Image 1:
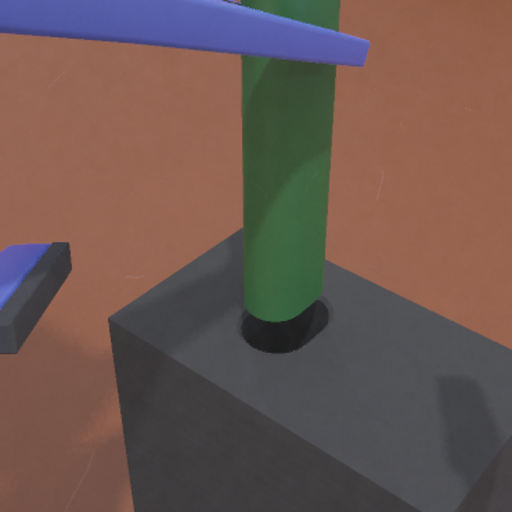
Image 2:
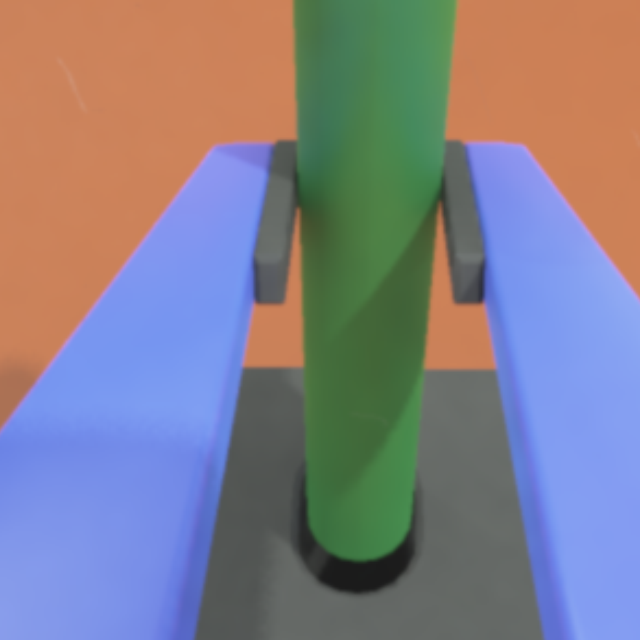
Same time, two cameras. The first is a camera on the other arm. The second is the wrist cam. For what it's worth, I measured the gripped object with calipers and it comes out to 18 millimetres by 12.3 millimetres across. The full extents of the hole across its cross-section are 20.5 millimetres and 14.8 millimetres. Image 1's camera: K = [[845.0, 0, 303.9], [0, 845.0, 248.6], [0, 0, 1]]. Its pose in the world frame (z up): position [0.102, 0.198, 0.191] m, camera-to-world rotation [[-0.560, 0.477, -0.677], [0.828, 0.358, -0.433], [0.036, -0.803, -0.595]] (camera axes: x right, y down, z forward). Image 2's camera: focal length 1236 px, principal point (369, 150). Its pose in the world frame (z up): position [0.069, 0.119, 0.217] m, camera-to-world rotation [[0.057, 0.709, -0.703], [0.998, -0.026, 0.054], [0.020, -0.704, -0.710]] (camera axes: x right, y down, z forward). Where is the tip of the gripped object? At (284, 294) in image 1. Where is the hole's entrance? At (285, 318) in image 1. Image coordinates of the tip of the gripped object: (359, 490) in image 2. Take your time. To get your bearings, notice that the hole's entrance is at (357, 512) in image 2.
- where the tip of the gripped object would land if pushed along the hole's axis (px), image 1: (283, 321)
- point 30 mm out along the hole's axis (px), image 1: (289, 197)
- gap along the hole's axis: 7.4 mm
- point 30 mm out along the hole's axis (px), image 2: (361, 374)

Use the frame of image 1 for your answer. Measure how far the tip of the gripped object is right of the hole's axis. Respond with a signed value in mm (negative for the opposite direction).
-0.5

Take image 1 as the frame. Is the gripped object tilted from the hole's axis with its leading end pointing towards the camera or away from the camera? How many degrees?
0°

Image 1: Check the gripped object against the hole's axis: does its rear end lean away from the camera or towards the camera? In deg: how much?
0°
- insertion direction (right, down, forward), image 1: [-0.04, 0.80, 0.60]
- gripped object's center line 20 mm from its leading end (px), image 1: (286, 211)

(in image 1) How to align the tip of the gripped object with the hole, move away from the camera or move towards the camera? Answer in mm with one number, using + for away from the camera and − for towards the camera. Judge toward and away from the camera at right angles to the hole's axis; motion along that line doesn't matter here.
1.0

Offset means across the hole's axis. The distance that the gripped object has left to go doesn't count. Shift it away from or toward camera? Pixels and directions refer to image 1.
Away
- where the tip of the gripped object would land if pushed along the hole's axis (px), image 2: (358, 520)
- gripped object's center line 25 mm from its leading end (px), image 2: (363, 370)

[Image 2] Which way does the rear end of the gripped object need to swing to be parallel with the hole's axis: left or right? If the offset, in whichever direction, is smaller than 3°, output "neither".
neither
